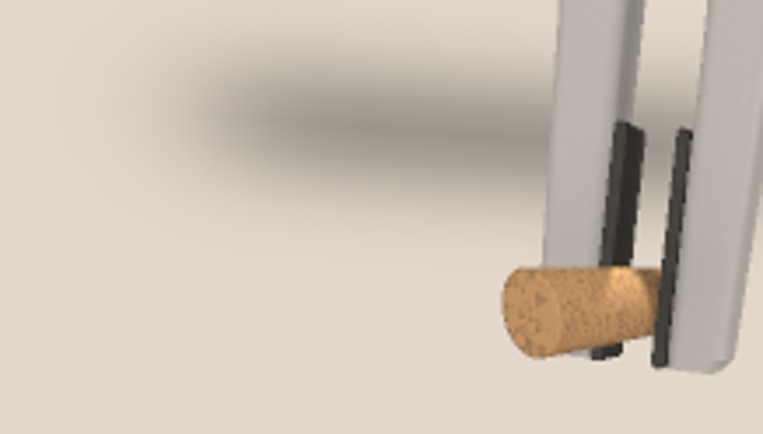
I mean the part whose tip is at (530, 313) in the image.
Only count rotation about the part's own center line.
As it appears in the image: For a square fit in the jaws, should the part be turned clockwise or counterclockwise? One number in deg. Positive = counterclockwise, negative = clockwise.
-20

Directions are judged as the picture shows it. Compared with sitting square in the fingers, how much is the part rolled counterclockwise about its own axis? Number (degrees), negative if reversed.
+20

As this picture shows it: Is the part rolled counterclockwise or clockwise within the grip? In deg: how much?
20° counterclockwise
